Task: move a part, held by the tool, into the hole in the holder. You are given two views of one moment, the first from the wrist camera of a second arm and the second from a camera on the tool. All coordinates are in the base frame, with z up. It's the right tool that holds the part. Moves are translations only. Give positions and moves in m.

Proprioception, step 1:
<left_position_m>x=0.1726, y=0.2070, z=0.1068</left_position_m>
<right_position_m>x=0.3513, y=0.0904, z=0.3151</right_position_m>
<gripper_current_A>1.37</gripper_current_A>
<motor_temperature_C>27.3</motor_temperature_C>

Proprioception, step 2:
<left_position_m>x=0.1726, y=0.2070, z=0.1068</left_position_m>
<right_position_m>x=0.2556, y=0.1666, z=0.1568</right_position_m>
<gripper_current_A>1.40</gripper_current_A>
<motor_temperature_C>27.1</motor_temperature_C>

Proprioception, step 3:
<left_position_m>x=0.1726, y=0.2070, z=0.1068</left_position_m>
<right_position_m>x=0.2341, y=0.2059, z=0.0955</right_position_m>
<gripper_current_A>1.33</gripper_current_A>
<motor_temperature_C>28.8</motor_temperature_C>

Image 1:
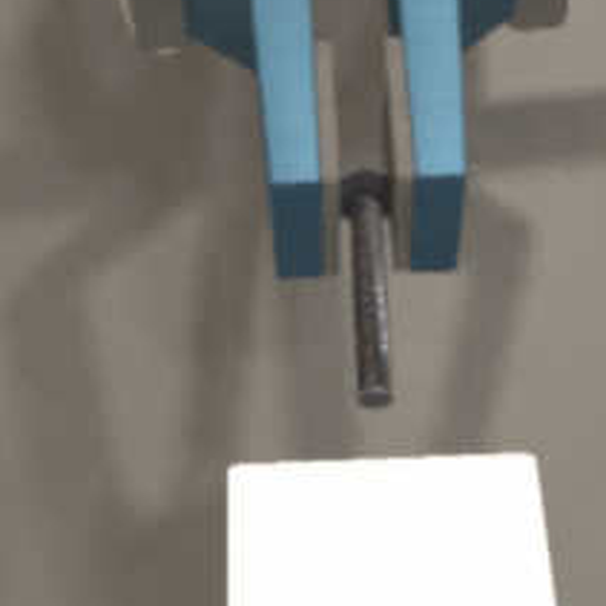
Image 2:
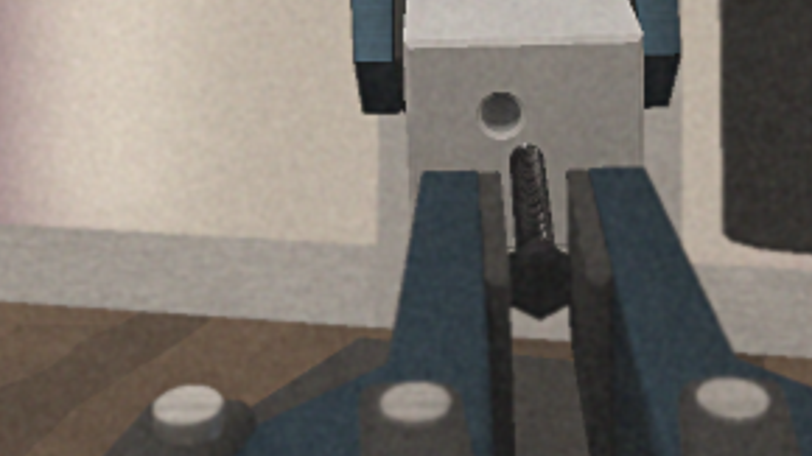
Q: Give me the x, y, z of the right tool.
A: x=0.2341, y=0.2059, z=0.0955

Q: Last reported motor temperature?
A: 28.8 C
